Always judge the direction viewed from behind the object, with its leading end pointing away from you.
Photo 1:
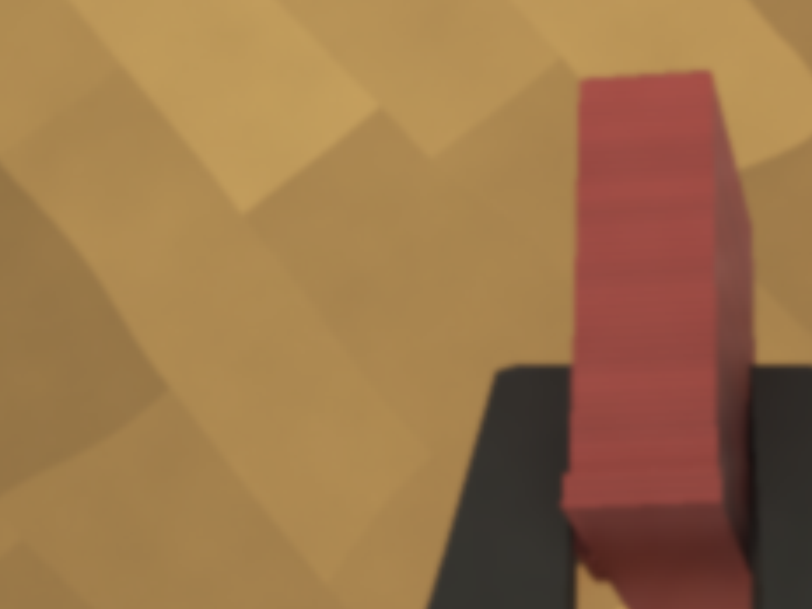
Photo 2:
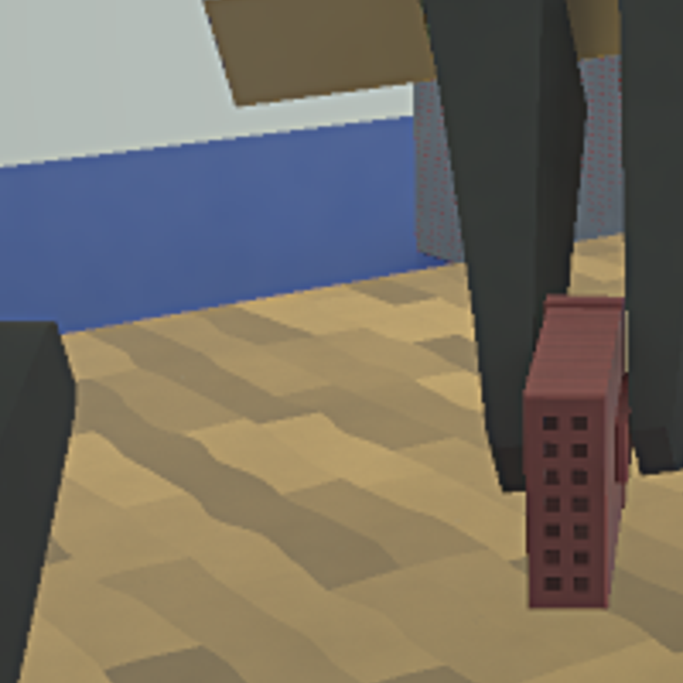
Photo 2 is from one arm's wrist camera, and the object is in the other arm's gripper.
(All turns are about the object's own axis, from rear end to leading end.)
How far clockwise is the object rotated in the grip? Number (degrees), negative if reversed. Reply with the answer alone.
-8
